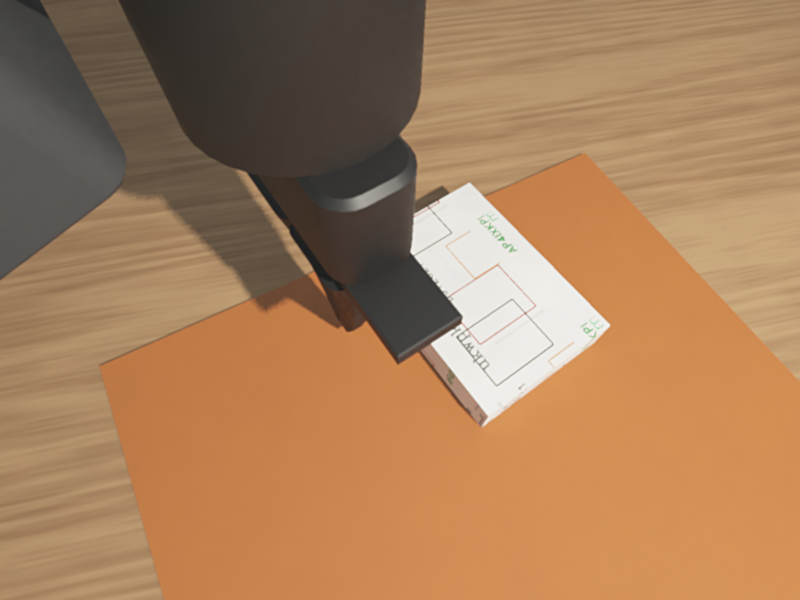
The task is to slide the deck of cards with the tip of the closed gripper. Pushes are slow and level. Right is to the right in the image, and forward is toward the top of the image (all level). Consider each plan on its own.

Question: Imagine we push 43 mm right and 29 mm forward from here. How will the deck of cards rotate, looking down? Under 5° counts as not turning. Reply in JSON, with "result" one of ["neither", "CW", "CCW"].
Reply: {"result": "CW"}

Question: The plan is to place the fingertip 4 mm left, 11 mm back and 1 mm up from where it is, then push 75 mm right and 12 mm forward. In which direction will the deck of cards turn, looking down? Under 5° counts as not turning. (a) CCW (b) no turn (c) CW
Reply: a

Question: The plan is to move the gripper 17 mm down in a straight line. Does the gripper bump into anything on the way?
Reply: Yes.

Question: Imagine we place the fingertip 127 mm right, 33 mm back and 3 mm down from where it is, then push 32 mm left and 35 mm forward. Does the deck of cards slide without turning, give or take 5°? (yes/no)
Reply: no

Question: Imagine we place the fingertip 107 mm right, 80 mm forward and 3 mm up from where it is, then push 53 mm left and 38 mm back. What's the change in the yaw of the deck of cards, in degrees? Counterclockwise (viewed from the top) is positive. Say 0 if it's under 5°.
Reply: 17

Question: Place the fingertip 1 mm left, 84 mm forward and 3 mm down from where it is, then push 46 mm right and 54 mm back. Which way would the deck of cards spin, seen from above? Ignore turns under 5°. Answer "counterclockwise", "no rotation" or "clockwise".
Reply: no rotation

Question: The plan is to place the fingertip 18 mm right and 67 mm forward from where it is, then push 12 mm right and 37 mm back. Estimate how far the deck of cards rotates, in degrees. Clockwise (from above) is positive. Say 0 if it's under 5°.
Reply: -13

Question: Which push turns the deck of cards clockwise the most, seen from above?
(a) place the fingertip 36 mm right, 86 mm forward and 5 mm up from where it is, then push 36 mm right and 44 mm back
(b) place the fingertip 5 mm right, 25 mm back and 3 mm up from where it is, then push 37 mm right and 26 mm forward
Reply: (a)

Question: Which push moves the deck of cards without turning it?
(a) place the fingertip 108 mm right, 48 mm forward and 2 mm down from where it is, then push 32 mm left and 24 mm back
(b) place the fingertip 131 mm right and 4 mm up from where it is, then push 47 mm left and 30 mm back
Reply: (a)
